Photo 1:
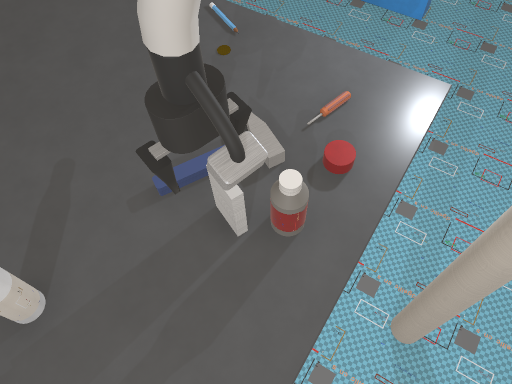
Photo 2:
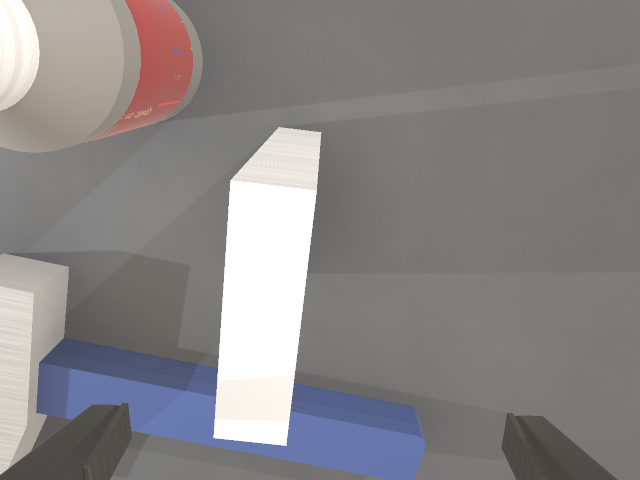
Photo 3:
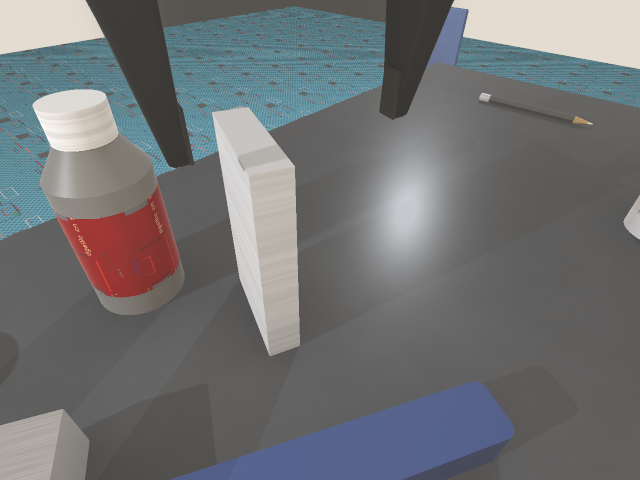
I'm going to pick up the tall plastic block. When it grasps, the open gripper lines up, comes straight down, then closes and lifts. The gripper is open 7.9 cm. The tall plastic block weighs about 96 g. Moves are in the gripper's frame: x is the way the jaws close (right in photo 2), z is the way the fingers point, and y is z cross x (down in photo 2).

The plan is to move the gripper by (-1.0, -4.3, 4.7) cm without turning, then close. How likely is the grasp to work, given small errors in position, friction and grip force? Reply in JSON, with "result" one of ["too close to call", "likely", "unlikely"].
{"result": "likely"}
